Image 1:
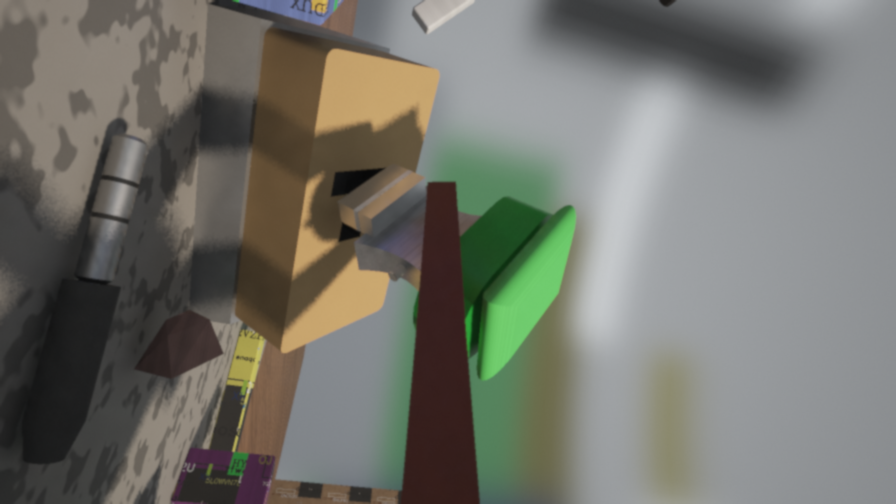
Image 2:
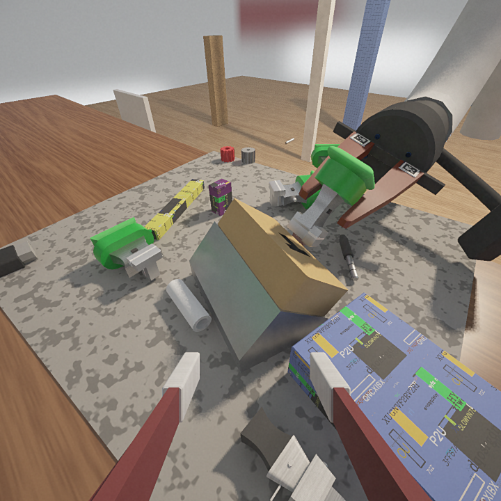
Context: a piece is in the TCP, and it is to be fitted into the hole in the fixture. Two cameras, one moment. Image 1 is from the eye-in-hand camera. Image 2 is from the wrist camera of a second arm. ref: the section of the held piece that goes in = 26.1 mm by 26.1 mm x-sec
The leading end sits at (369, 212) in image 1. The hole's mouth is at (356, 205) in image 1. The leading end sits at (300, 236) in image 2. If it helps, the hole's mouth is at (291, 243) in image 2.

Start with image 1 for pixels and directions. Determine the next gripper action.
Twist the piece 24.7° clockwise, as seen from its back end. Move the piece 3 mm to the far side. Then slide it straight in.
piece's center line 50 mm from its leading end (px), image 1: (494, 275)
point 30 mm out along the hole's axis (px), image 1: (422, 240)
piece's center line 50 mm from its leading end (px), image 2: (342, 182)
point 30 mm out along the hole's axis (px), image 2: (315, 212)
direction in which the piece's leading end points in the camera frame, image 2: [-0.56, 0.77, 0.30]
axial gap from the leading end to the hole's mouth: 8 mm
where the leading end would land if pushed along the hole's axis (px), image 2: (294, 245)
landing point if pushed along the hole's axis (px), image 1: (351, 203)
